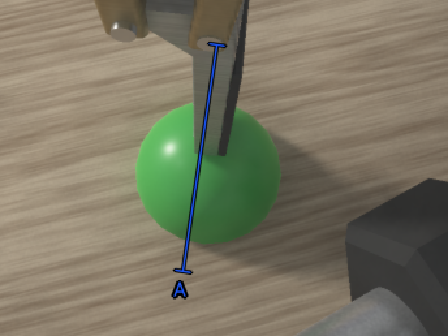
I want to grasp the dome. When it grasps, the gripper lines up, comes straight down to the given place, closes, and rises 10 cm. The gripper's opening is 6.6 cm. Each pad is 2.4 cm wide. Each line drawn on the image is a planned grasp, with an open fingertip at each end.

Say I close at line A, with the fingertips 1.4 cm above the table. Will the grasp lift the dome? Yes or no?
No
